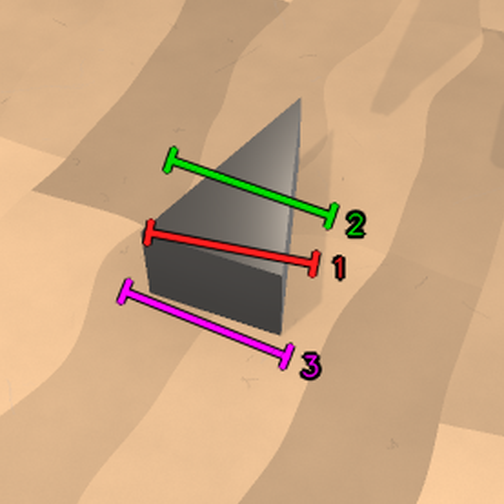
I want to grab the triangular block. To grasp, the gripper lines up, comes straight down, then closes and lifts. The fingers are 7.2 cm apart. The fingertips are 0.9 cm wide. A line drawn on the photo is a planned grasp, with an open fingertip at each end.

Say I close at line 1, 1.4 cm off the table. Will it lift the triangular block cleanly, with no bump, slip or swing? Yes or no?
Yes
